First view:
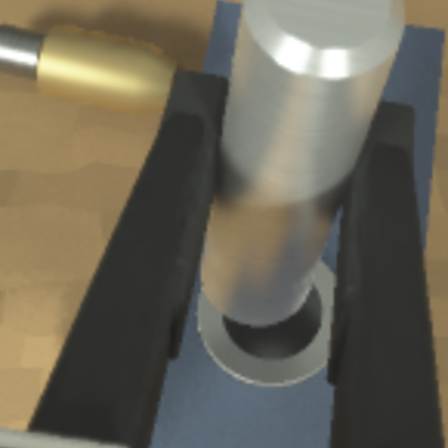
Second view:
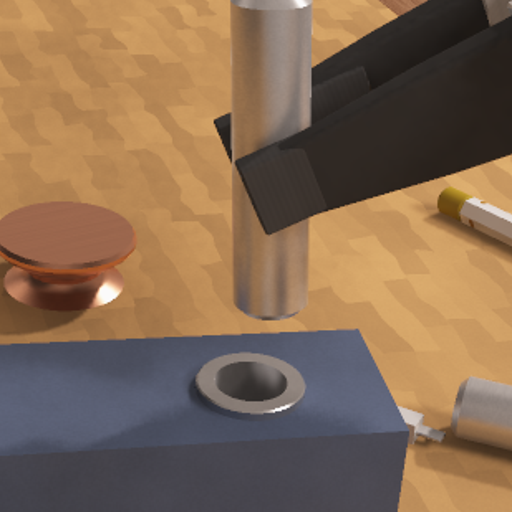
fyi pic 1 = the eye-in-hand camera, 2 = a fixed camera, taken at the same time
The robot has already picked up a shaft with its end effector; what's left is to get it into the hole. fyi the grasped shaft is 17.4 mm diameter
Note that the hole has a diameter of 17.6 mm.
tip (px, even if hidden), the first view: (255, 277)
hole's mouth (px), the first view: (272, 310)
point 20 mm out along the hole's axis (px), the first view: (274, 269)
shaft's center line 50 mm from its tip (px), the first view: (297, 115)
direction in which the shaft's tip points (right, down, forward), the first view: [-0.12, 0.52, 0.85]
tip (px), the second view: (270, 308)
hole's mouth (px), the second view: (250, 381)
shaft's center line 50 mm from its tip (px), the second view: (271, 100)
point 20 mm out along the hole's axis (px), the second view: (257, 308)
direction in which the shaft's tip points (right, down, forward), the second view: [-0.01, 0.92, 0.40]
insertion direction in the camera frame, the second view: [-0.09, 0.88, 0.47]
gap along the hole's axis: 21.7 mm
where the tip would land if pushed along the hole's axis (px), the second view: (263, 386)
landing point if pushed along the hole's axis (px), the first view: (255, 322)
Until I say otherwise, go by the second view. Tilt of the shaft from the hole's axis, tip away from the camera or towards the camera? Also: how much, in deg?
towards, 4 degrees
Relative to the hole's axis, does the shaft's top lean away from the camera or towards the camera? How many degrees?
away, 4 degrees
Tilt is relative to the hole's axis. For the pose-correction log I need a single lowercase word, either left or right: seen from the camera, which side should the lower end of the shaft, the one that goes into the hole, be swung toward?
left
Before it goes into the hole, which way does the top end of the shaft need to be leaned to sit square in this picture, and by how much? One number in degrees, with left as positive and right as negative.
-5°
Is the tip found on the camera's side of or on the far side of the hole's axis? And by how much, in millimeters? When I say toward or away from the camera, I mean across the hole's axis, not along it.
camera's side, 2.0 mm
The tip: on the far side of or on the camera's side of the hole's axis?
camera's side
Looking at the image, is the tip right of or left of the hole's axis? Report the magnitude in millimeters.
right, 3.1 mm
